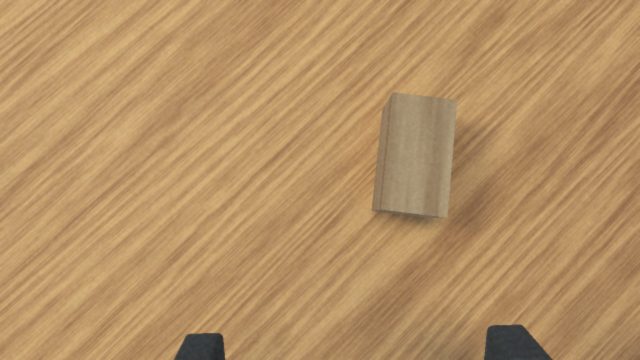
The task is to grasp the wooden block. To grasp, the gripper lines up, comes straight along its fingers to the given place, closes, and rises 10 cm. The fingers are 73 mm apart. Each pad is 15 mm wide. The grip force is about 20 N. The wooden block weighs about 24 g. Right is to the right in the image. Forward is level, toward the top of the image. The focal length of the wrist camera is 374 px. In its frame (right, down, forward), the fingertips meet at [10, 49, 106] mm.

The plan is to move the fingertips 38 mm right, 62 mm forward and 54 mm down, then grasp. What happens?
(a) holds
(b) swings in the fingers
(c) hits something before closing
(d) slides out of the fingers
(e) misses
a
